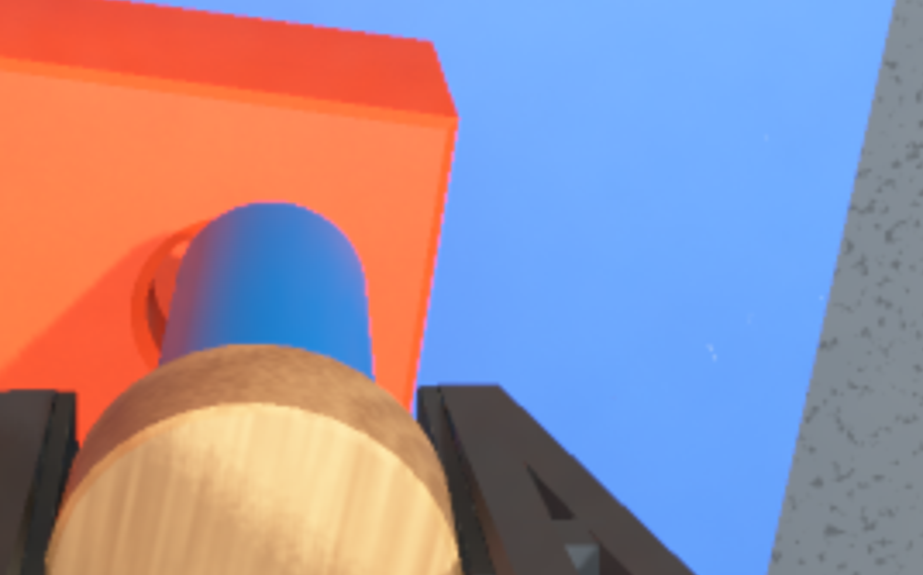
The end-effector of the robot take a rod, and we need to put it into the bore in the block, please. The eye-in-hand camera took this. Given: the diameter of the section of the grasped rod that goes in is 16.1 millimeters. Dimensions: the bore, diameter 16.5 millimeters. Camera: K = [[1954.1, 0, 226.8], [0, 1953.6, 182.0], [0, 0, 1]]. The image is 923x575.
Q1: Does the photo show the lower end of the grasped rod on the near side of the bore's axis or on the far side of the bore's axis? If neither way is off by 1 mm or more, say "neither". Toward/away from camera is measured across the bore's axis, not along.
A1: near side
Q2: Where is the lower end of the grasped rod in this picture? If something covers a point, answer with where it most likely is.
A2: (271, 292)
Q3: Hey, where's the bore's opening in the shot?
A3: (232, 315)
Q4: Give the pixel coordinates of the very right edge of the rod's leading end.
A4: (366, 299)
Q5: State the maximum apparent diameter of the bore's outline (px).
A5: 175 px
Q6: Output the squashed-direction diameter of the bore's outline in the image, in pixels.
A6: 165 px
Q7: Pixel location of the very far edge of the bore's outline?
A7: (227, 397)
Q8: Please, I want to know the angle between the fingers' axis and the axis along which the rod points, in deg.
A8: 3.0 degrees
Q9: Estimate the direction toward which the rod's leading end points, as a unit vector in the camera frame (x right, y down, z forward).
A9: [0.04, -0.27, 0.96]
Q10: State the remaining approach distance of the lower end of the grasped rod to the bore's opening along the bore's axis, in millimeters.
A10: 17.1 mm
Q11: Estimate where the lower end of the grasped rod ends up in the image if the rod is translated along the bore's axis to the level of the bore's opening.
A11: (273, 233)
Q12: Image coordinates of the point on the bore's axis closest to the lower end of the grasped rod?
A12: (226, 381)
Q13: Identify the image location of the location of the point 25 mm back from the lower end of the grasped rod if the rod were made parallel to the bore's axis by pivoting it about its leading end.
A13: (266, 403)
